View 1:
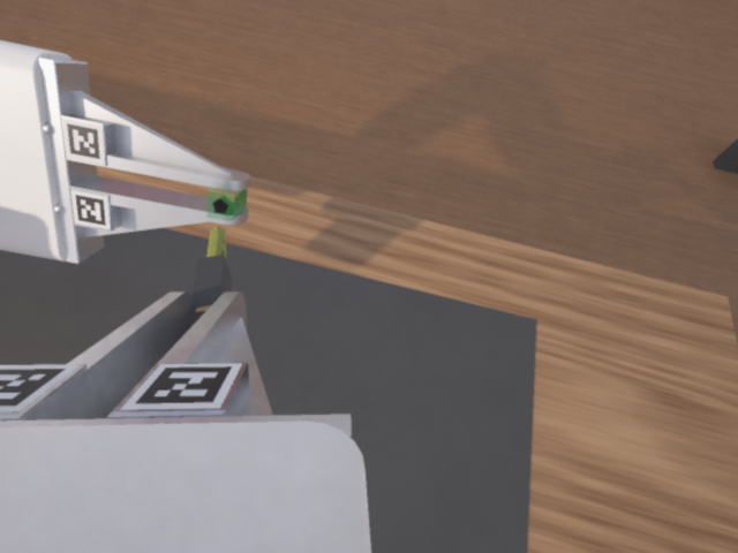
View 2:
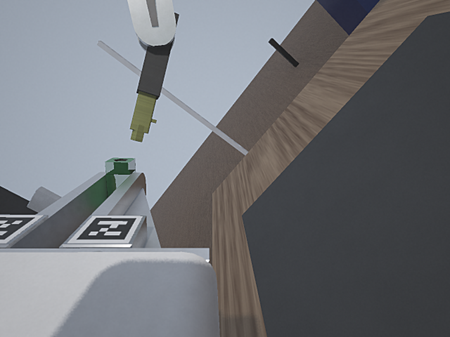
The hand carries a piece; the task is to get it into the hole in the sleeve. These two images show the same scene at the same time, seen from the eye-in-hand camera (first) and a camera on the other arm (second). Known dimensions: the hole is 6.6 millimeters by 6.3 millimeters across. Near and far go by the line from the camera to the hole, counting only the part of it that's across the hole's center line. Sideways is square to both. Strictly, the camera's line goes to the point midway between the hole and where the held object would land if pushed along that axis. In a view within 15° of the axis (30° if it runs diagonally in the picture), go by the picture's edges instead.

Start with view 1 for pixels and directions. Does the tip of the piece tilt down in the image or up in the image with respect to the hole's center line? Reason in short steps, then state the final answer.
Tip at (219, 231)
30 mm back along its center line: (214, 278)
If it were straight, that would be at (193, 262)
The difference has a component of 19.2 px down in the image
At about 2.63 px/mm, that's 19.2 / 2.63 = 7.3 mm
Its back end leans asin(7.3 / 30) = 14° that way, so its tip points up in the image
Answer: Up
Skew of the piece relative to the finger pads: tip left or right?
Left
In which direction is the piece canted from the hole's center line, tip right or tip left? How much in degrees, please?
Left, 10 degrees
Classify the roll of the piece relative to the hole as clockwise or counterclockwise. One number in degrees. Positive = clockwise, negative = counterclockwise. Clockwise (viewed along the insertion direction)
-17
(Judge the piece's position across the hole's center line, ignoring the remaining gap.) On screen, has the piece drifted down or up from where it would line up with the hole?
Down
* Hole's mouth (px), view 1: (220, 206)
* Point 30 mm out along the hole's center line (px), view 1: (195, 231)
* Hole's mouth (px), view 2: (120, 160)
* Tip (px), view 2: (136, 141)
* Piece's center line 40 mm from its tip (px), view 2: (155, 62)
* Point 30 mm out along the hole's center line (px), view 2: (117, 96)
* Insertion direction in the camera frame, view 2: [-0.04, 0.97, 0.22]
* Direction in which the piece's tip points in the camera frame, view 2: [-0.22, 0.97, -0.02]
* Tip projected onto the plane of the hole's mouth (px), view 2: (137, 159)
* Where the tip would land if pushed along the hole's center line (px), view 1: (225, 224)
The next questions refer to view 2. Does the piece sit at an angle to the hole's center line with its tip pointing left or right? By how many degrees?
Left, 15 degrees
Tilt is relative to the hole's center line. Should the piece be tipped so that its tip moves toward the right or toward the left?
Its tip should move toward the right.
